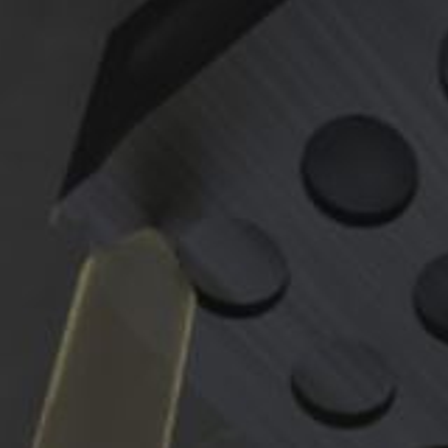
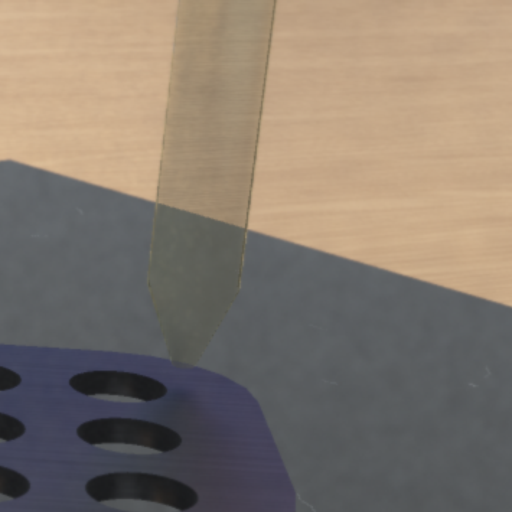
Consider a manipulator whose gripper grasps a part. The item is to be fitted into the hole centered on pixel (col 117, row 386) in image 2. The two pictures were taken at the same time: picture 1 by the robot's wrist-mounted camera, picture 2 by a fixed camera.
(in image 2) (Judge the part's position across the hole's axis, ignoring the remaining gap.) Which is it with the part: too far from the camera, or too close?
Too far from the camera, 5.0 mm.

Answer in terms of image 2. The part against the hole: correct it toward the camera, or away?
toward the camera

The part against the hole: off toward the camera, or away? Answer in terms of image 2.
away

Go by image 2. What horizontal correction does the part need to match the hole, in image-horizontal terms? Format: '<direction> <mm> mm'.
left 8.6 mm

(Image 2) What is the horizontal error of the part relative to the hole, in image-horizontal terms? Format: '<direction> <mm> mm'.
right 8.6 mm
